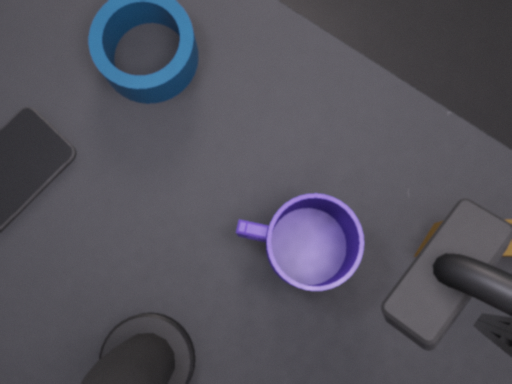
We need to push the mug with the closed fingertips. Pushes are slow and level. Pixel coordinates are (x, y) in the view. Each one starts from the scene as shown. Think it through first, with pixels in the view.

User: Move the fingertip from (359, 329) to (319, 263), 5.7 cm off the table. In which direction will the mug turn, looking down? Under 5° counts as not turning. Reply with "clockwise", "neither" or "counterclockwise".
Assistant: Center of mass: (304, 243)
The line of the push goes through the center of mass.
That leaves almost no lever to turn it.
Answer: neither

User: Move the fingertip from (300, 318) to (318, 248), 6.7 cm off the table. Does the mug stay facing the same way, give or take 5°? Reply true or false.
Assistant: Center of mass: (304, 243)
Looking along the push, its line passes 1.2 cm right of the center of mass.
Pushing on the right turns it counterclockwise.
Answer: false

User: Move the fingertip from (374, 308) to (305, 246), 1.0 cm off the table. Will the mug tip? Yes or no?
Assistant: Center of mass: (304, 243)
The push is 1.0 cm up, and the edge of the base is 3.6 cm past the center of mass.
Tipping takes table friction over about 3.6, and most tables have less.
Answer: No
